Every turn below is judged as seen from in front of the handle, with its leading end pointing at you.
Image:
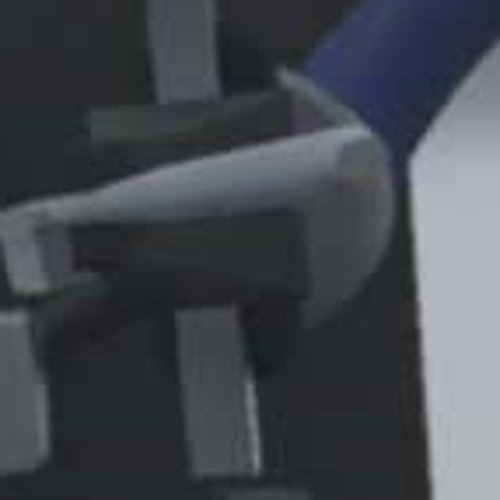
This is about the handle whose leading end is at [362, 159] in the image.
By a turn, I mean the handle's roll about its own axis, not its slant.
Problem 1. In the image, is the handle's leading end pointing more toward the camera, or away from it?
Toward
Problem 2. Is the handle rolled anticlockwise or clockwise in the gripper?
Anticlockwise
